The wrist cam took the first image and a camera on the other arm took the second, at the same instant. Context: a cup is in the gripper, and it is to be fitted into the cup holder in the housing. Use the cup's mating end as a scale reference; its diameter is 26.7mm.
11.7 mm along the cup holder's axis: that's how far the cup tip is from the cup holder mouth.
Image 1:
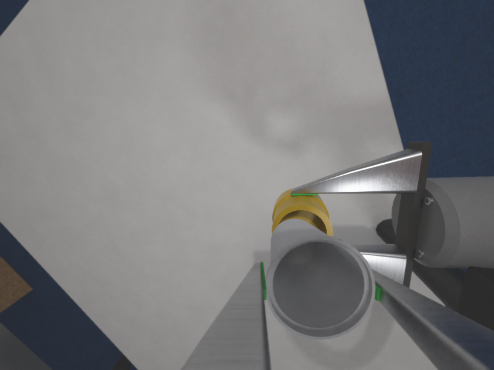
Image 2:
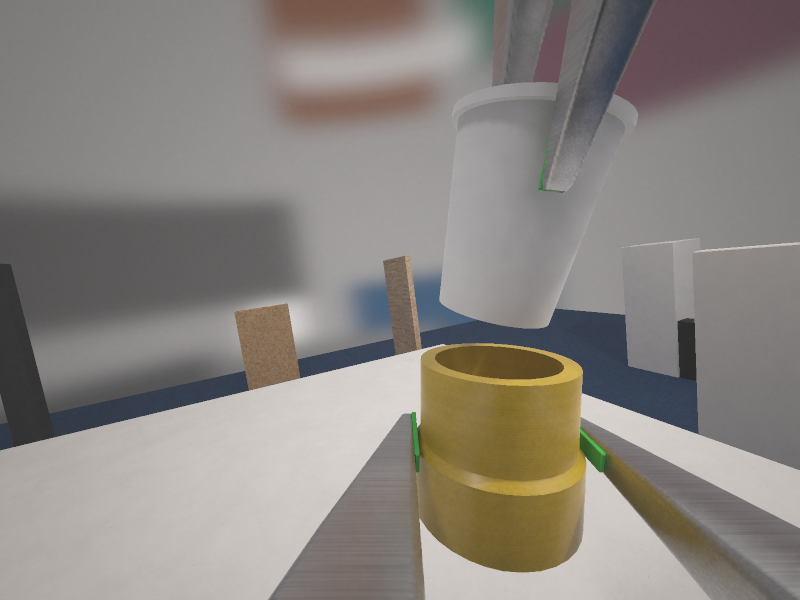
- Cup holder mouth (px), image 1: [301, 232]
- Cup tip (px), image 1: [294, 242]
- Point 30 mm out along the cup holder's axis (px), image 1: [304, 262]
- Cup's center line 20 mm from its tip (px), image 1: [303, 258]
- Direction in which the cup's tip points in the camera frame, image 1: [0.05, -0.08, 1.00]
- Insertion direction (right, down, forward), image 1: [0.21, -0.23, 0.95]
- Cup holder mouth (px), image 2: [495, 359]
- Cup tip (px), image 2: [491, 309]
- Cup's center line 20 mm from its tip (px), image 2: [511, 228]
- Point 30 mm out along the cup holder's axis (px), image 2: [499, 233]
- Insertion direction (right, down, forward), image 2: [0.00, 1.00, 0.08]
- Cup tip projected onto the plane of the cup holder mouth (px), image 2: [490, 355]
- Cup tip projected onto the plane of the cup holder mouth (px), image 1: [294, 232]
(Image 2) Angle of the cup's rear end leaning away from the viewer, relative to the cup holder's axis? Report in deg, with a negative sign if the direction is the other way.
-7
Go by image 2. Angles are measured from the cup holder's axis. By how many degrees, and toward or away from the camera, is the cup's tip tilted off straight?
7 degrees, away from the camera.
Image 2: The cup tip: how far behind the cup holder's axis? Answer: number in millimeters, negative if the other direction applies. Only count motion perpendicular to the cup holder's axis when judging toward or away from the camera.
4
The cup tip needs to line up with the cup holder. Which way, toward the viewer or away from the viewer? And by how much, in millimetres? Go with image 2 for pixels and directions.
Toward, 4 mm
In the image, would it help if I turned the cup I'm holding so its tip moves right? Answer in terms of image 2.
Yes
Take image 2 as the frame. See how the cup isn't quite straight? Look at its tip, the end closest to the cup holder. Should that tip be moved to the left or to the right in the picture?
Right
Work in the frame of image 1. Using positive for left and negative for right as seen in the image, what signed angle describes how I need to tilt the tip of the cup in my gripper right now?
-10°
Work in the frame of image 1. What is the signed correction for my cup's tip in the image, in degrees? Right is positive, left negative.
10°
